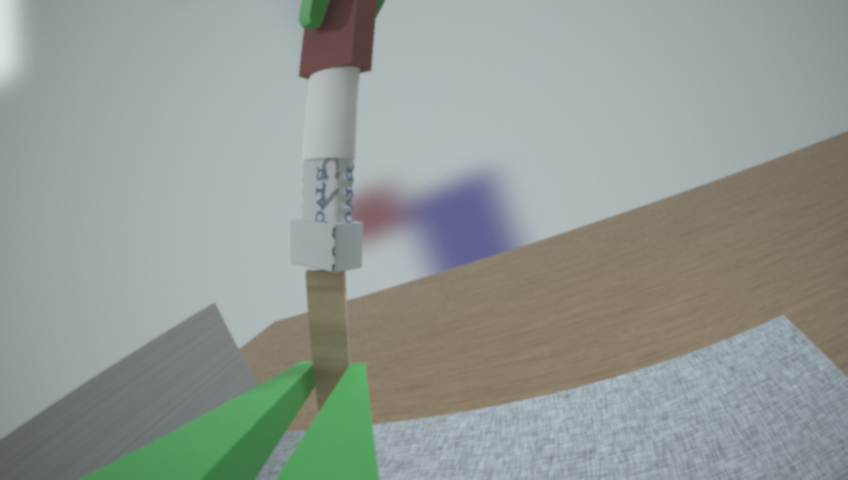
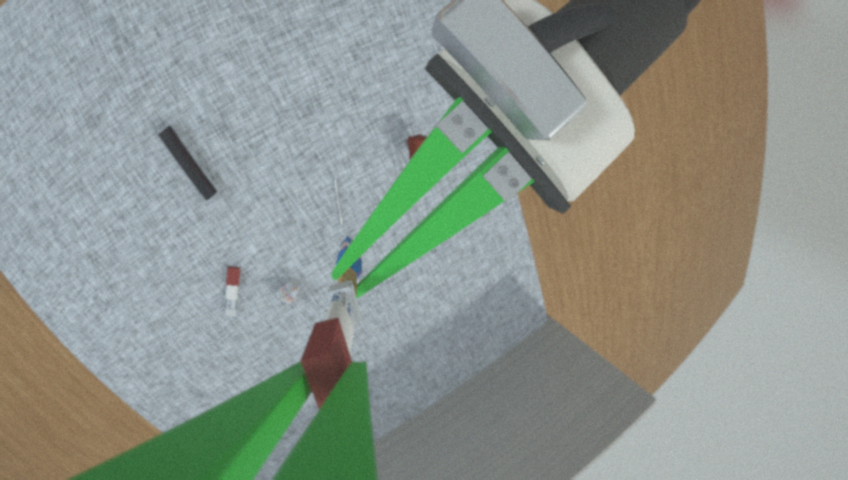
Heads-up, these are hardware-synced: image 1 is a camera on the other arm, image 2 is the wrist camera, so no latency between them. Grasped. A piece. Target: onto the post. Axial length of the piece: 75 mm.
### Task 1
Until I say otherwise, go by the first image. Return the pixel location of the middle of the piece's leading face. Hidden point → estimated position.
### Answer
(325, 265)
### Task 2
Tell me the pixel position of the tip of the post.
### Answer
(325, 270)
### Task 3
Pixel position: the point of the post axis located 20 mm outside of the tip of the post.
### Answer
(322, 190)
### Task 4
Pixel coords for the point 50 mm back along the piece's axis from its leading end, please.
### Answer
(334, 68)
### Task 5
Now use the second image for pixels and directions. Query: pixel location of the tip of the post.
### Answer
(345, 300)
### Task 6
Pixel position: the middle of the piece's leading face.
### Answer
(345, 301)
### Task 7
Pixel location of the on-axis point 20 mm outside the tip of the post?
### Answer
(344, 317)
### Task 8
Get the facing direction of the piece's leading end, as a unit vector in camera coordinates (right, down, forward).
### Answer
[-0.14, -0.14, 0.98]
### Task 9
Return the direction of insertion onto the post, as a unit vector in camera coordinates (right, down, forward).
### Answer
[-0.17, -0.18, 0.97]
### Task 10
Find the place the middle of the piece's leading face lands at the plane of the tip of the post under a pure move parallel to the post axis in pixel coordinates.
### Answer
(345, 300)
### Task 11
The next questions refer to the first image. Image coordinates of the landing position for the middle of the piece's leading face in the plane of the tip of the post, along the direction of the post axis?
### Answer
(325, 270)
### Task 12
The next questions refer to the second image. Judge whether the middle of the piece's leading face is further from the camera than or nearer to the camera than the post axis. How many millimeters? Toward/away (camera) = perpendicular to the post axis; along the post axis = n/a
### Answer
further, 0.1 mm
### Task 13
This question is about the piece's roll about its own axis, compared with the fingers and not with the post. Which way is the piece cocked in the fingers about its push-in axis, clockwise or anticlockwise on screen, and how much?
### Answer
anticlockwise, 13°
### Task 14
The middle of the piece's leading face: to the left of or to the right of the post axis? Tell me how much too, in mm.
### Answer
left, 0.1 mm
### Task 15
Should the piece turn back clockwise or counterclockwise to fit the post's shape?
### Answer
counterclockwise
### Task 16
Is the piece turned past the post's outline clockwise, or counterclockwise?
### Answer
clockwise
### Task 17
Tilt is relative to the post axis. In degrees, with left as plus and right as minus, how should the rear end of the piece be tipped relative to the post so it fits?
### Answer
-2°
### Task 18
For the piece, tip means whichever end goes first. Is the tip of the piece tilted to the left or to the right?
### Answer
The tip is tilted to the right.
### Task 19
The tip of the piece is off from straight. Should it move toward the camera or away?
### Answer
toward
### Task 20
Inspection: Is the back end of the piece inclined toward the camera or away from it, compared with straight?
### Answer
The back end is inclined 2° toward the camera.
